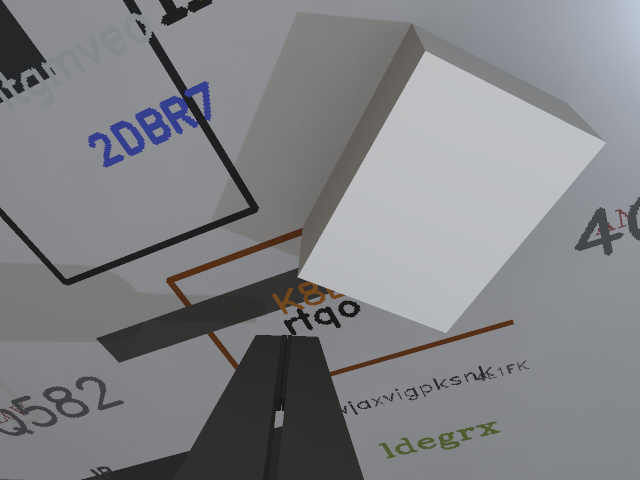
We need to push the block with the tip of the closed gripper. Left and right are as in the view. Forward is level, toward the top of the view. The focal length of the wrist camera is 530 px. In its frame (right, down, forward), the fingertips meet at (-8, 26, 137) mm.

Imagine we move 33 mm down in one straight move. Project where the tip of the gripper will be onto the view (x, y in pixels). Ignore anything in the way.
(295, 263)

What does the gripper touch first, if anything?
The table
